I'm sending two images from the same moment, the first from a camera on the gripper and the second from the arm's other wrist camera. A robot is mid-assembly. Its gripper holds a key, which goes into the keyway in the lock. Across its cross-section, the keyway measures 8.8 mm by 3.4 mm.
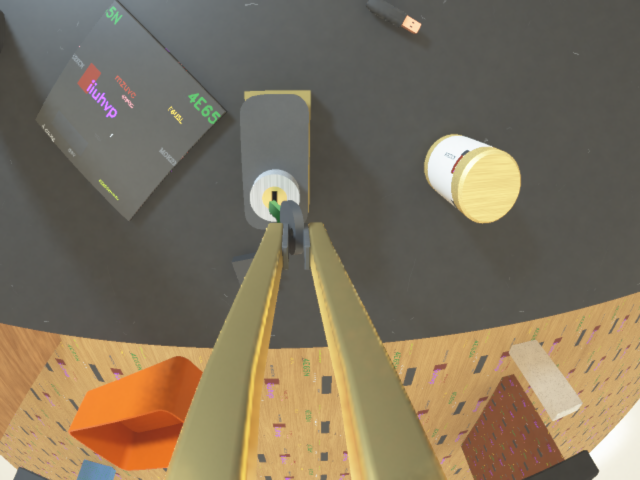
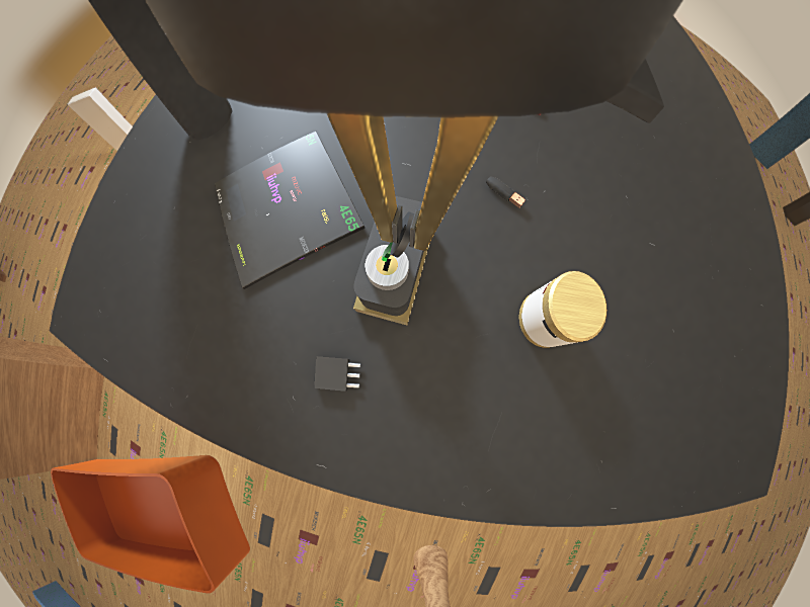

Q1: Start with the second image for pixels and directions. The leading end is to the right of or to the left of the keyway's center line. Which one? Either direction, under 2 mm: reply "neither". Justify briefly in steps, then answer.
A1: Leading end at (383, 257), keyway at (386, 264)
Gap along the axis ≈ 12.6 mm
Pushed straight in, it lands at (384, 264)
Its miss has a component of 2.0 px to the left
Scale that way ≈ 1.57 px/mm
Offset = 2.0 / 1.57 = 1.3 mm
Final answer: neither
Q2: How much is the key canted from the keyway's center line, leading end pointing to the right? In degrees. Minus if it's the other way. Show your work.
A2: Leading end at (383, 257)
30 mm back along its center line: (399, 238)
If it were straight, that would be at (380, 238)
The difference has a component of 19.1 px to the right
At about 1.96 px/mm, that's 19.1 / 1.96 = 9.7 mm
Its back end leans asin(9.7 / 30) = 19° that way, so its leading end points to the left
Final answer: -19
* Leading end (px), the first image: (270, 207)
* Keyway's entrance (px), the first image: (274, 198)
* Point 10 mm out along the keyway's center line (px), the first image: (273, 204)
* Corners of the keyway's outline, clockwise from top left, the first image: (271, 191), (277, 191), (277, 205), (271, 206)
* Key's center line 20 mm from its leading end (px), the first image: (281, 217)
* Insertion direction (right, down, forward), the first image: [-0.07, -0.42, 0.90]
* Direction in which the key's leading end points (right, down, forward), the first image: [-0.38, -0.31, 0.87]
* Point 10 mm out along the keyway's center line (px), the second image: (386, 259)
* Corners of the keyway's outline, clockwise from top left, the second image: (386, 257), (391, 259), (387, 271), (382, 270)
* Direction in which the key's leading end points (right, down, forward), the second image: [-0.33, 0.20, 0.92]
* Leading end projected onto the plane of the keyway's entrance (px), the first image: (272, 199)
